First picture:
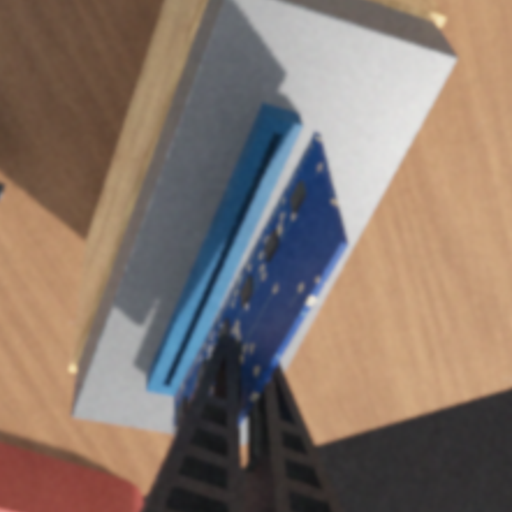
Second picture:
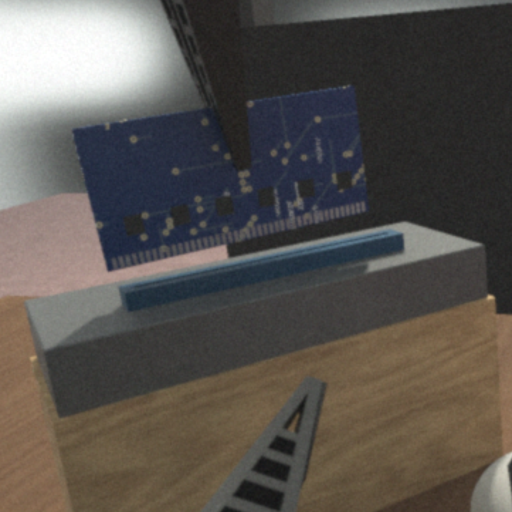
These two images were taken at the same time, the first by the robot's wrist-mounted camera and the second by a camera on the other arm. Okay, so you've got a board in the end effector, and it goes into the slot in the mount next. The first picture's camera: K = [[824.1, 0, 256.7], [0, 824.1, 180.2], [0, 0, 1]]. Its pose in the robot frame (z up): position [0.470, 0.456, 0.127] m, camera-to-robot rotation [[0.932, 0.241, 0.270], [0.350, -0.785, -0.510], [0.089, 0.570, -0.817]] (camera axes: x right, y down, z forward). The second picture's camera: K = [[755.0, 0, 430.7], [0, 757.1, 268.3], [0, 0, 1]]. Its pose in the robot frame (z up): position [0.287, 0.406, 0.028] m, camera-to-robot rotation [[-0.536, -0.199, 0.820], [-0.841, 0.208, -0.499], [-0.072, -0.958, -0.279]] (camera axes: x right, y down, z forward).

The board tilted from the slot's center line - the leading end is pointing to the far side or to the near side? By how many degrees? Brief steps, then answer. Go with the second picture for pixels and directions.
If it were straight, the board would be seen about 77° from end-on
It's seen about 73° from end-on
Its tail end leans 77 - 73 = 4° to the near side, so its leading end points to the far side
Answer: Far side, 4 degrees

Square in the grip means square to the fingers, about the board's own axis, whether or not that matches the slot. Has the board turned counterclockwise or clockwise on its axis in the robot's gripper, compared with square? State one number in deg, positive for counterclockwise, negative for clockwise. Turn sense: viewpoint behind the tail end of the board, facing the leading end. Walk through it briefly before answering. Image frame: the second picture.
Across its leading end, its midline runs from (114, 270) to (362, 212)
Square in the fingers, that would run from (114, 270) to (362, 212)
So it's rolled about 0°
Answer: 0

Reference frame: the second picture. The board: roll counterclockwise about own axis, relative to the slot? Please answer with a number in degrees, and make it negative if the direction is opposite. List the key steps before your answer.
Across its leading end, its midline runs from (114, 270) to (362, 212)
Matched to the slot, that would run from (116, 272) to (359, 210)
So it's rolled about 4° clockwise
Answer: -4

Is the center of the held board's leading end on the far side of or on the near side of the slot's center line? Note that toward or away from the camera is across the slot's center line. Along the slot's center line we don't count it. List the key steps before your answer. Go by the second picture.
The second picture: leading end at (247, 239), slot at (272, 257)
The first picture: leading end at (240, 277), slot at (216, 273)
Let g be the gap along the axis, d the offset away from the second picture's camera, and s the offset to the right in the second picture
s ≈ -7.1 mm
In the second picture it looks 7.1 mm out along the axis: 0.97 g + 0.24 d = 7.1
In the first picture it looks 6.0 mm across the axis (right is positive): 0.76 d - 0.65 s = 6.0
Solving: g = 6.9 mm, d = 1.8 mm
Answer: Far side
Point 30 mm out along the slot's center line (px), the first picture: (222, 359)
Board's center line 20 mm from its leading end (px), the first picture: (243, 330)
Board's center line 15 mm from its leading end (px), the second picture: (239, 195)
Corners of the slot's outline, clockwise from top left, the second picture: (138, 285), (382, 233), (385, 234), (139, 286)
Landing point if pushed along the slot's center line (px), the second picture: (250, 258)
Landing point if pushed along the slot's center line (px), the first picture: (238, 259)

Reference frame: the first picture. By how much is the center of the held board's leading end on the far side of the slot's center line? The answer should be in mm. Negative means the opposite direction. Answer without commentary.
-4.1

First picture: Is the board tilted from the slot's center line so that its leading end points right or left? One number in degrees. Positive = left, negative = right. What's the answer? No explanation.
-2

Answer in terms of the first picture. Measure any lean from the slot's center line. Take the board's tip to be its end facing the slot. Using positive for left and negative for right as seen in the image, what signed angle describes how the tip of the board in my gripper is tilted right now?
-2°
